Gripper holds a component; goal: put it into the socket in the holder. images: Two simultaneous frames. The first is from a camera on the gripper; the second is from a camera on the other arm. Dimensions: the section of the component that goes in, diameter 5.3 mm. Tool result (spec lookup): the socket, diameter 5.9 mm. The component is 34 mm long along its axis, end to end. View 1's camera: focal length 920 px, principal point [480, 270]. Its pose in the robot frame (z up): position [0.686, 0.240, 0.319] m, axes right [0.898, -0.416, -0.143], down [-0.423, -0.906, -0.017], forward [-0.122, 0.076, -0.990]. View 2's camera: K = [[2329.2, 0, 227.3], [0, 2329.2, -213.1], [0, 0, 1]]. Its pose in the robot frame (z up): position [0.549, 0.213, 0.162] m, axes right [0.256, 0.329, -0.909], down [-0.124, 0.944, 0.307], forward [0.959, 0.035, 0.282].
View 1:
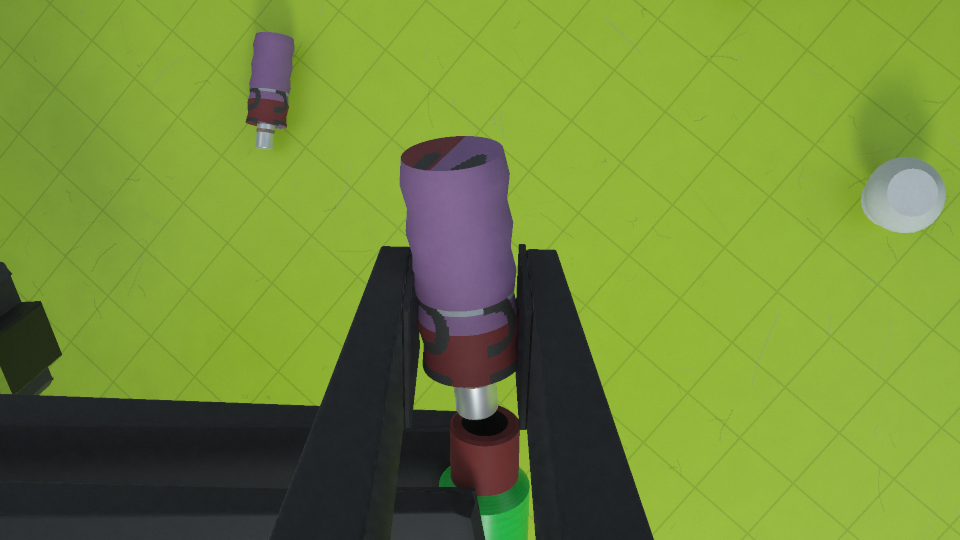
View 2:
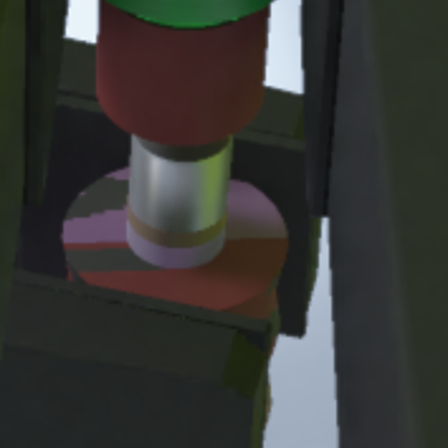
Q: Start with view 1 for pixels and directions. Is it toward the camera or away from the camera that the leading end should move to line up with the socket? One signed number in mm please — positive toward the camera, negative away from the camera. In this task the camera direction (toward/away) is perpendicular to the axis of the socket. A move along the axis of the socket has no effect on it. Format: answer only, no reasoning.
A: 0.5
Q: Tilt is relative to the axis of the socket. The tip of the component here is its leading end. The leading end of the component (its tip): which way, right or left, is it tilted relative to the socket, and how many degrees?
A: Right, 5°
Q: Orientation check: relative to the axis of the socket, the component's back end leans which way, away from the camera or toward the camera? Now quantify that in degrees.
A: 0 degrees
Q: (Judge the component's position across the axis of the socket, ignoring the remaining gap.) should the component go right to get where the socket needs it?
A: yes
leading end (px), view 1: [477, 407]
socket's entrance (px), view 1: [484, 422]
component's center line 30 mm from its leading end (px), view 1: [455, 185]
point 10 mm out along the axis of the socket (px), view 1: [485, 354]
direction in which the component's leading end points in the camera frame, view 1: [0.08, 0.89, 0.44]
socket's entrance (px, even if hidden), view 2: [179, 92]
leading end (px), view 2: [182, 131]
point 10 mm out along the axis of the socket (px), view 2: [173, 226]
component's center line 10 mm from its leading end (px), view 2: [172, 274]
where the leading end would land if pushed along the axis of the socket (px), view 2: [184, 106]
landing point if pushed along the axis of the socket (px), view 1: [477, 419]
